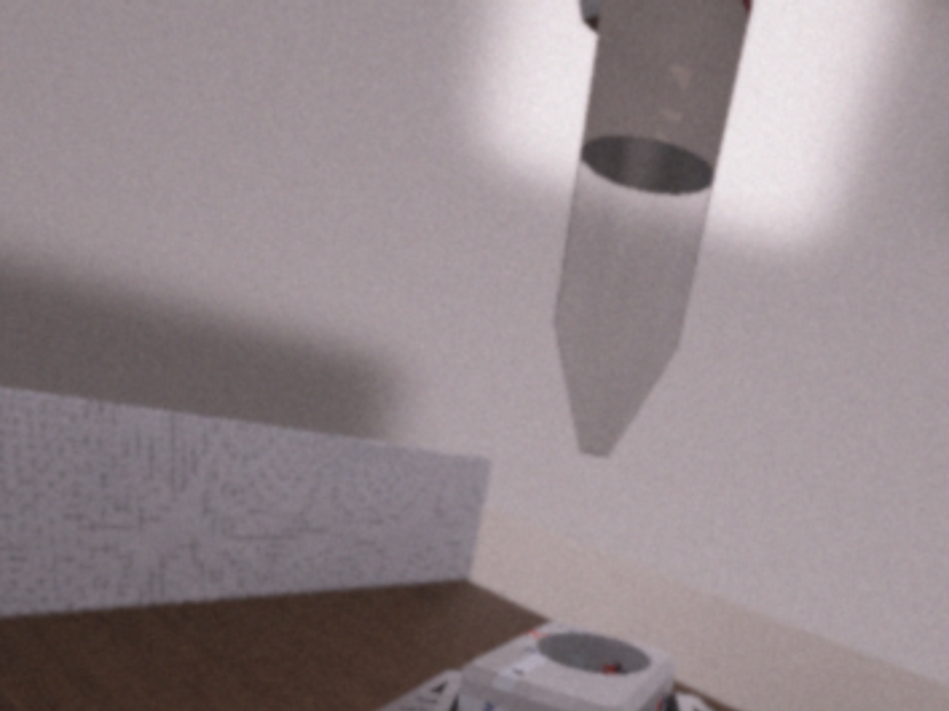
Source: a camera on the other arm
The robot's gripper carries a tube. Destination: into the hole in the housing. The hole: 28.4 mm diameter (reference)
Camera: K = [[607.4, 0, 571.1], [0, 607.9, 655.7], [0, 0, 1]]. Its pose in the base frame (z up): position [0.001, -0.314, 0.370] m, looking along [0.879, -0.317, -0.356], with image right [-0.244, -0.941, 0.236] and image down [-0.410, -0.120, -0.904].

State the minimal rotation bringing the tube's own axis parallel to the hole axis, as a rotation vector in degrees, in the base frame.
[-1, 2, 0]

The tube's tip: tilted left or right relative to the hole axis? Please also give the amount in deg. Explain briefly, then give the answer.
Tip at (594, 453)
50 mm back along its center line: (644, 179)
If it were straight, that would be at (634, 180)
The difference has a component of 10.0 px right
At about 5.27 px/mm, that's 10.0 / 5.27 = 1.9 mm
Its back end leans asin(1.9 / 50) = 2° that way, so its tip points left
=> left, 2°

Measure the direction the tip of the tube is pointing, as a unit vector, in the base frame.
[-0.01, -0.06, -1.00]

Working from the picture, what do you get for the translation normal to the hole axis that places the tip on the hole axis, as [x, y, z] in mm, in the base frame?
[-1.9, -6.7, 0.7]

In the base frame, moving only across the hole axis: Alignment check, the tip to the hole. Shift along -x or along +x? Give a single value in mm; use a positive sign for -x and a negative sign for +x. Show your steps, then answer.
Move right ≈ 7.0 mm, along [-0.31, -0.94, 0.10]
Move farther from the camera ≈ 0.3 mm, along [0.95, -0.32, -0.02]
x: 7.0 × -0.31 + 0.3 × 0.95 = -1.9 mm
=> 1.9

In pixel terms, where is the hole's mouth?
(593, 651)

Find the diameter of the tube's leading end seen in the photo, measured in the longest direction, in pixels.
29 px

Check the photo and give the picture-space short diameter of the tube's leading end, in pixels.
2 px

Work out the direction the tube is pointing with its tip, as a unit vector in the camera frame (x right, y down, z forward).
[-0.18, 0.91, 0.37]

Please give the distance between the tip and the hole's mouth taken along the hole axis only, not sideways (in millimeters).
45.4 mm

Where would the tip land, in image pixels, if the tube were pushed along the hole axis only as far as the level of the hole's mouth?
(565, 647)
